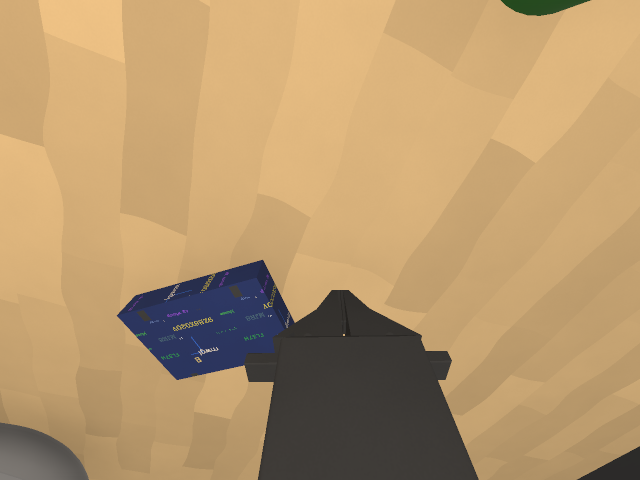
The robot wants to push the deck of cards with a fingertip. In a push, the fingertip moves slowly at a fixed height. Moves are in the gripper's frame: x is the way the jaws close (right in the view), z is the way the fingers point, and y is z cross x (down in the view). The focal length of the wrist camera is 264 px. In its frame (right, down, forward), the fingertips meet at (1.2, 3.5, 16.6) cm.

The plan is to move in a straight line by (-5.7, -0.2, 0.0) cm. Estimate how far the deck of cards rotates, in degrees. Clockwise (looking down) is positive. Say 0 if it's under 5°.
-12

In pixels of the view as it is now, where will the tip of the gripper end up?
(249, 294)

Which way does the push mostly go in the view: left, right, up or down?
left
